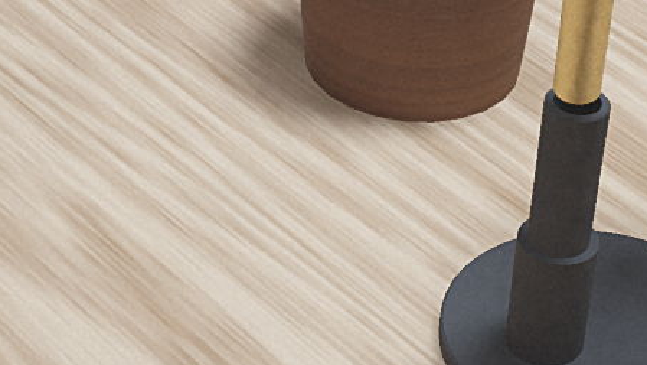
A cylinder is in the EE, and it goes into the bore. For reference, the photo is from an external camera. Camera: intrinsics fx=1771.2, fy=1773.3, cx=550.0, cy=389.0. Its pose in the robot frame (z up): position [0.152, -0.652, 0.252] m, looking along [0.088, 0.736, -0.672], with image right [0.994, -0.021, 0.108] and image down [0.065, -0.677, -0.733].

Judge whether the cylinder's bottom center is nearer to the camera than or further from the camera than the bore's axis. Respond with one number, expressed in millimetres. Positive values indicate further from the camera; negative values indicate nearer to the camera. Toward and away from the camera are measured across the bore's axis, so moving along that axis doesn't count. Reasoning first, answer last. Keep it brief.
Bottom at (576, 92), bore at (577, 101)
Gap along the axis ≈ 2.4 mm
Pushed straight in, it lands at (574, 103)
Its miss has a component of 2.2 px nearer to the camera
Scale that way ≈ 2.9 px/mm
Offset = 2.2 / 2.9 = 0.8 mm
So: -0.8

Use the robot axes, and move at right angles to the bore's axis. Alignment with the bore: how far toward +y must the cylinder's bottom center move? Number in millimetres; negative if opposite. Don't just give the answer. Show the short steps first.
Move to the right ≈ 0.5 mm, along [0.99, -0.11, 0.00]
Move further from the camera ≈ 0.7 mm, along [0.11, 0.99, 0.00]
y: 0.5 × -0.11 + 0.7 × 0.99 = 0.6 mm
So: +0.6

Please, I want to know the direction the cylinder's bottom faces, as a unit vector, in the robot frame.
[0.03, 0.19, -0.98]

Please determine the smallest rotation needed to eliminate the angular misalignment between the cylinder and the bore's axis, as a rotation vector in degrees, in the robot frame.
[-11, 2, 0]

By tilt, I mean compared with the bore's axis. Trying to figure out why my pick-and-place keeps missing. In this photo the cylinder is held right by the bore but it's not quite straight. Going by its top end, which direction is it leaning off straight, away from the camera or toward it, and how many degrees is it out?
Toward the camera, 11°

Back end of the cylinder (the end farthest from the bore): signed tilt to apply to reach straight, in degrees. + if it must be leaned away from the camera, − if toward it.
11°

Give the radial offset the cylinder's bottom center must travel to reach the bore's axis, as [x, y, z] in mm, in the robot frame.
[0.6, 0.7, 0.0]

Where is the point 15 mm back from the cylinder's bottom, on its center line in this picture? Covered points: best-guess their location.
(584, 32)

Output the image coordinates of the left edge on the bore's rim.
(553, 97)

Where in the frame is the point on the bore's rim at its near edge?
(575, 114)

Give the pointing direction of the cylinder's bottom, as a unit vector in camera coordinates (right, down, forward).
[-0.08, 0.59, 0.80]

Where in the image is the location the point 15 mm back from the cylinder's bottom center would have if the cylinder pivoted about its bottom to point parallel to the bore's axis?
(585, 23)
